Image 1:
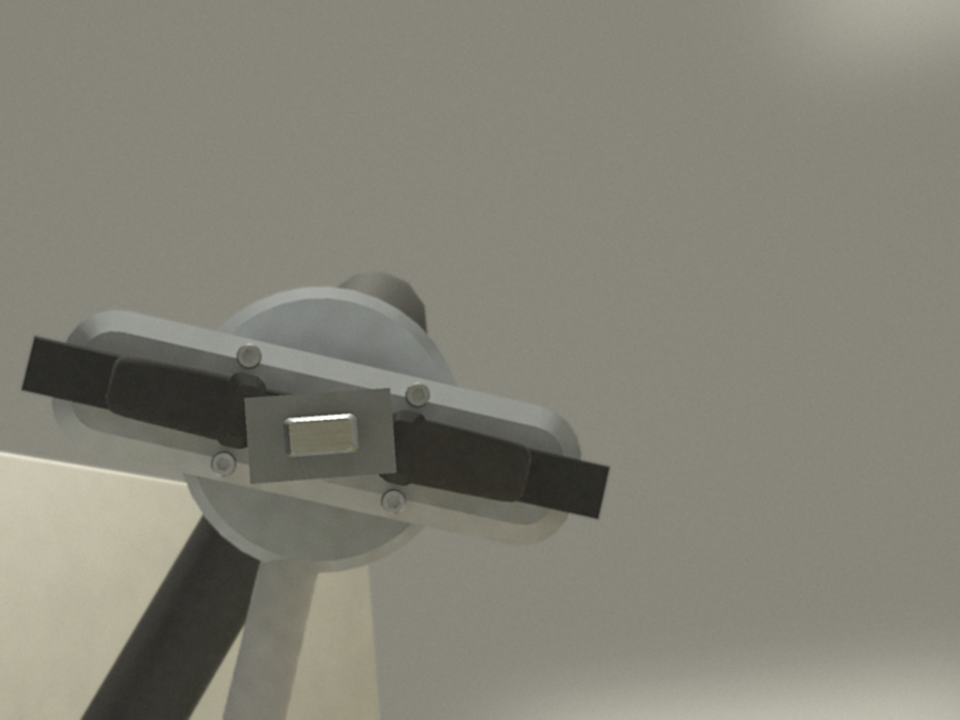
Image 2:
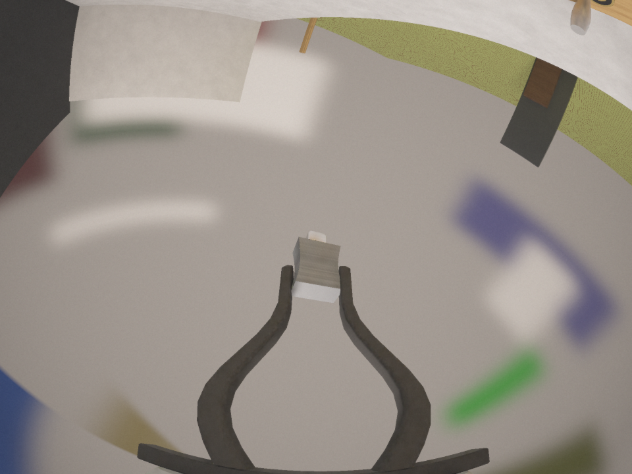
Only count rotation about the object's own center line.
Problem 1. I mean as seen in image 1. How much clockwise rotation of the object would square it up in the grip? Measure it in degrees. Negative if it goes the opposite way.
17

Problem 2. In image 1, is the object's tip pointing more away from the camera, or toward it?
Toward

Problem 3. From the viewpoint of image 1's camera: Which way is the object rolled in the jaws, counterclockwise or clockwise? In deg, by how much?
Counterclockwise, 17 degrees

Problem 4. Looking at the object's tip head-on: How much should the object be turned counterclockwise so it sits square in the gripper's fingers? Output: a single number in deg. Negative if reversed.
-17

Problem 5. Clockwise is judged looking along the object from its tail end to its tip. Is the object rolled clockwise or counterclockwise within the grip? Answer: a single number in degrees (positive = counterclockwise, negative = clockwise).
-17
